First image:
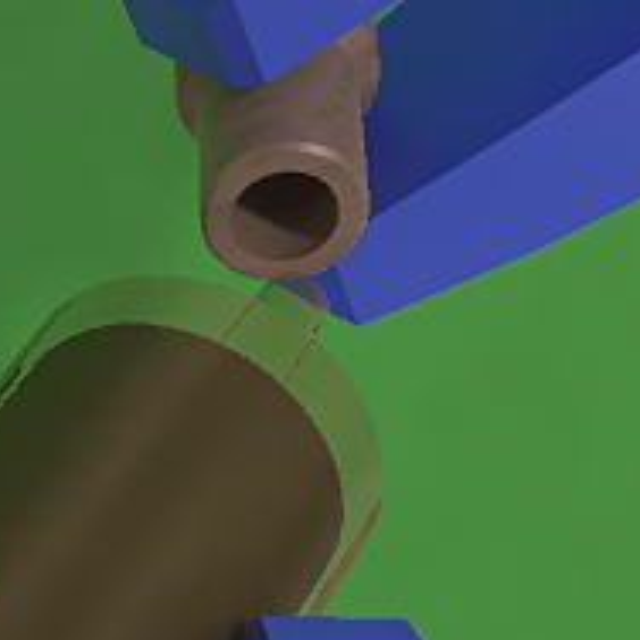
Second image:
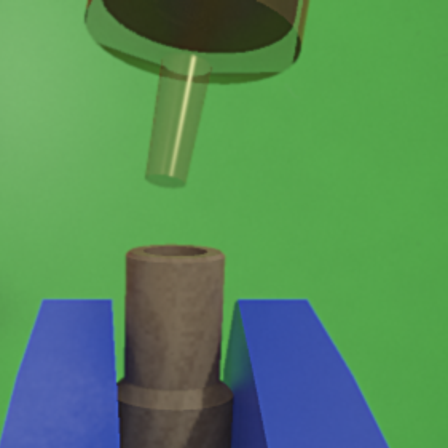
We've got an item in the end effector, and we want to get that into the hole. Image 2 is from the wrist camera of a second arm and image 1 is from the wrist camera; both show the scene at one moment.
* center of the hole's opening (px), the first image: [284, 217]
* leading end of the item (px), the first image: [296, 301]
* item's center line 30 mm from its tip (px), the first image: [88, 592]
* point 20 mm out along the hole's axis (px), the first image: [296, 419]
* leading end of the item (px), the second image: [165, 181]
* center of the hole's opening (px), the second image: [175, 251]
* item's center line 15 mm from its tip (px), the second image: [190, 44]
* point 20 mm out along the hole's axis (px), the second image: [181, 52]
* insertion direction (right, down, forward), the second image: [0.00, 0.96, 0.29]
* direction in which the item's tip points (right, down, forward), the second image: [-0.18, 0.98, -0.09]
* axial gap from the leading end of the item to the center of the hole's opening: 7.3 mm
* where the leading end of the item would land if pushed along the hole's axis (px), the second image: [163, 251]
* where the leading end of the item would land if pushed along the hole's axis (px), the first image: [292, 231]

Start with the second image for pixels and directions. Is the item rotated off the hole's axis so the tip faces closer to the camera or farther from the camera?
closer

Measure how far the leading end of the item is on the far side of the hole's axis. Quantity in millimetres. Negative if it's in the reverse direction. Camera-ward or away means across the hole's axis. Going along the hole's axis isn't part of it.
-0.2

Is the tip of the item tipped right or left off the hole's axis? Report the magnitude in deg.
left, 9 deg

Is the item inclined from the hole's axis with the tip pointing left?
yes
